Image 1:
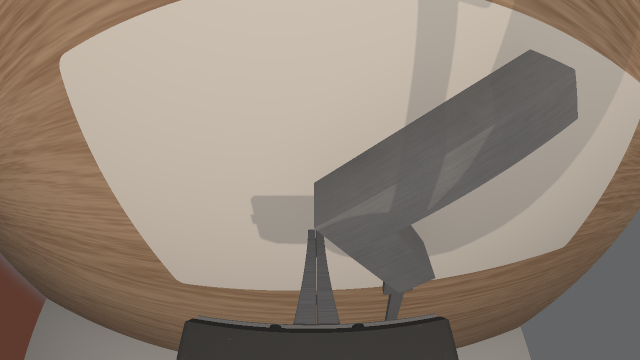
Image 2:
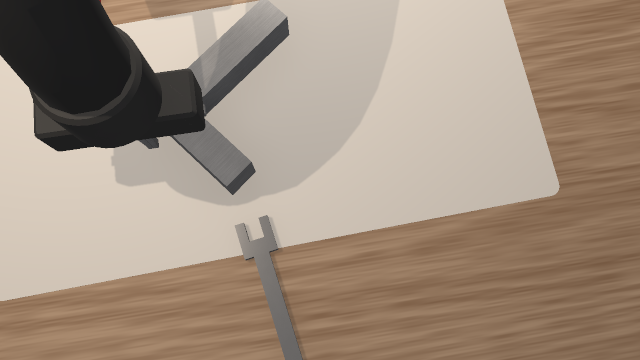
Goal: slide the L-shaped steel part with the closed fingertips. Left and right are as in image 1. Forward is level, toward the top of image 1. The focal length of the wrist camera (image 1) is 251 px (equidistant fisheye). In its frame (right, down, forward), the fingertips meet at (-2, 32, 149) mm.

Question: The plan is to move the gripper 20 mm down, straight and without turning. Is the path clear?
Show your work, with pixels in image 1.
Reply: Path of the gripper's tip: (315, 232) to (315, 209)
Height above the table: 14 mm to -6 mm
After 16 mm, a finger hits the table at (315, 211).
Answer: No
